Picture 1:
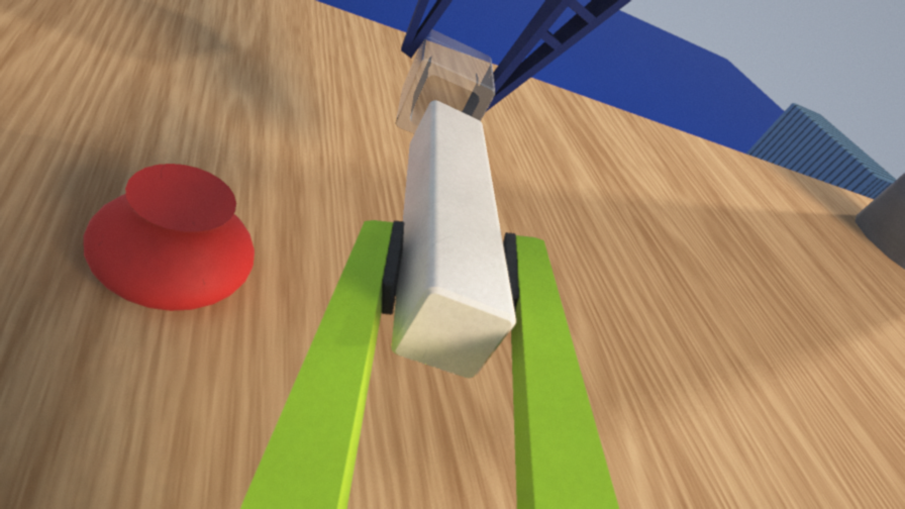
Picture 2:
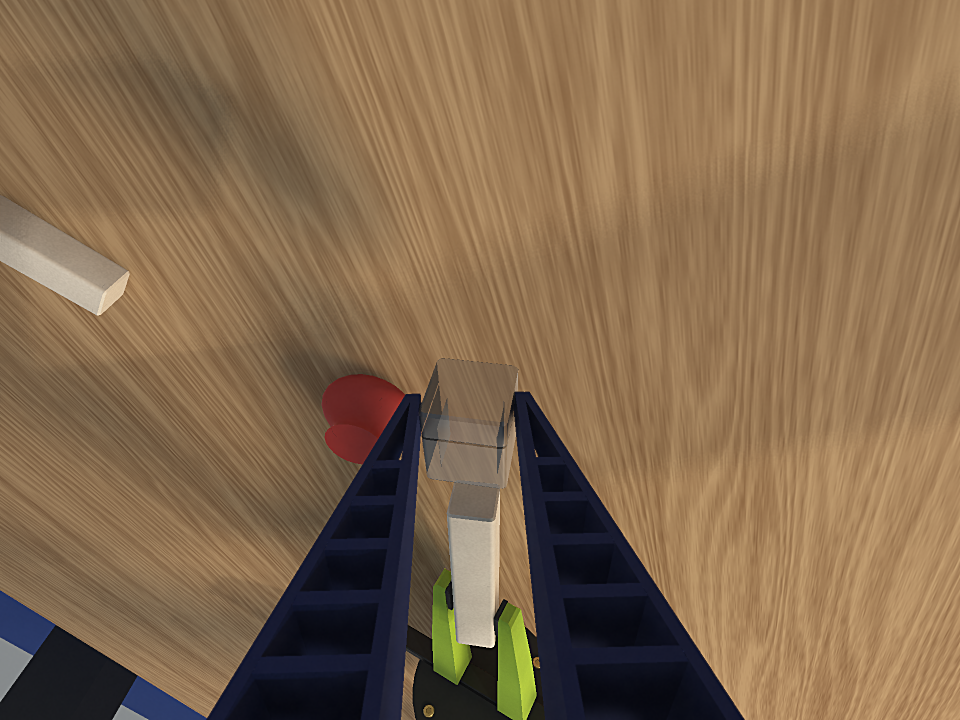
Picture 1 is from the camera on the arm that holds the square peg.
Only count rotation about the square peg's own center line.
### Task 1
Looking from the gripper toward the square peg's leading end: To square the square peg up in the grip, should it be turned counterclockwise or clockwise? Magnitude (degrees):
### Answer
20.6° counterclockwise

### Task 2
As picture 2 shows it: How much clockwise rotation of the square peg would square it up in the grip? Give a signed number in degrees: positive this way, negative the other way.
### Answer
20.6

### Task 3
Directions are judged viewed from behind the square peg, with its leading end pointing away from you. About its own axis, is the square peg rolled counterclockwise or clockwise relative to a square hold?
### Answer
Clockwise
